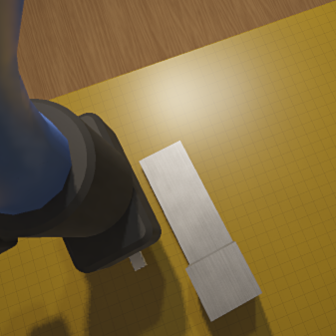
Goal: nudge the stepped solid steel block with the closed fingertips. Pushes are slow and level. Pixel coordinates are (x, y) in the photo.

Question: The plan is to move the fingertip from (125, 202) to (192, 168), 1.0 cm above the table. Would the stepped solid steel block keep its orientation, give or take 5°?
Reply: No

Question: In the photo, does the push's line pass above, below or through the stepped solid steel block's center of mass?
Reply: Above it

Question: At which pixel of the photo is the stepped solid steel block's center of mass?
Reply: (208, 246)

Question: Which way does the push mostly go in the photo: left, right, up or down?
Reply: right
